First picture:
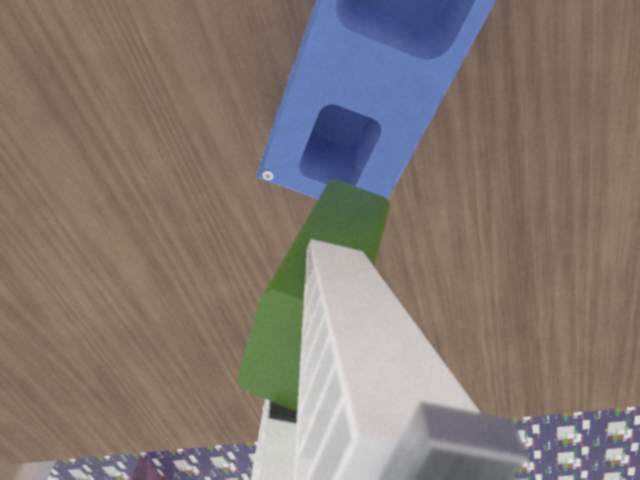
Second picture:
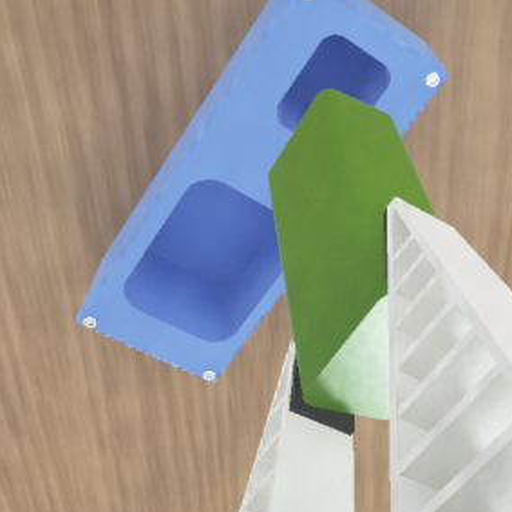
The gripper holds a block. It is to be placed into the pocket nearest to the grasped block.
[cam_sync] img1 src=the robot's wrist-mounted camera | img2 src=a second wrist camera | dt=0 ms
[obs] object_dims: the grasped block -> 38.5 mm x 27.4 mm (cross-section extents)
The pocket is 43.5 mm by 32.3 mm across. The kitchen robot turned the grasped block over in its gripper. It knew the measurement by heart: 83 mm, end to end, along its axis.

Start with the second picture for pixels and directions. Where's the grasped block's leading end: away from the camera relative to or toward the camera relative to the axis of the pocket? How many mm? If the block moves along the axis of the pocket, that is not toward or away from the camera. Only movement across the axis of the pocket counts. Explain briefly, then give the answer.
The second picture: tip at (330, 150), pocket at (333, 95)
The first picture: tip at (346, 229), pocket at (338, 149)
Let g be the gap along the axis, d the offset away from the second picture's camera, and s the offset to the right in the second picture
s ≈ -4.6 mm
In the second picture it looks 16.3 mm out along the axis: 0.31 g + 0.95 d + 0.03 s = 16.3
In the first picture it looks 32.0 mm out along the axis: 0.47 g - 0.78 d + 0.41 s = 32.0
Solving: g = 65.4 mm, d = -4.0 mm
So: 4.0 mm toward
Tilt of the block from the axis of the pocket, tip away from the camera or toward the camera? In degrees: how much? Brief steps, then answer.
If it were straight, the block would be seen about 23° from end-on
It's seen about 36° from end-on
Its rear end leans 36 - 23 = 13° away from the camera, so its tip points toward the camera
So: 13 degrees toward
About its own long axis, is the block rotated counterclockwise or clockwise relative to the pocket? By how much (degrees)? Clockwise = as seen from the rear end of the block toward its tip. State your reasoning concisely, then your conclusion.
Across its tip, its midline runs from (291, 135) to (366, 165)
Matched to the pocket, that would run from (293, 131) to (364, 167)
So it's rolled about 5° counterclockwise
So: 5 degrees counterclockwise
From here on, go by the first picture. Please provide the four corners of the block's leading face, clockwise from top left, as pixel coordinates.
(328, 176), (393, 200), (363, 277), (303, 255)
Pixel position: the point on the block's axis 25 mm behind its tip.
(334, 258)
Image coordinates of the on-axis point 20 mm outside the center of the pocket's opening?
(337, 169)
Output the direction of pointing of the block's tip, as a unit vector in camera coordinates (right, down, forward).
[0.22, -0.45, 0.87]
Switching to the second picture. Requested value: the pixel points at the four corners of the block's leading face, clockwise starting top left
(323, 84), (399, 118), (336, 208), (262, 181)
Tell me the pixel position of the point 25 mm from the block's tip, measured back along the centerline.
(344, 199)
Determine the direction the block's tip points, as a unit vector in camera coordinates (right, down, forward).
[-0.22, -0.61, 0.76]
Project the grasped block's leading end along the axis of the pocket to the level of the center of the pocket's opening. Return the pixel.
(319, 88)
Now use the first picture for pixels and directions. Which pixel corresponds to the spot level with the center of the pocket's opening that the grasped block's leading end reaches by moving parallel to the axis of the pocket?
(350, 152)
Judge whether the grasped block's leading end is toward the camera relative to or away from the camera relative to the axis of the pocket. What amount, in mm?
1.6 mm away
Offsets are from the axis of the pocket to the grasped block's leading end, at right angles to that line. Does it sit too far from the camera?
Yes.
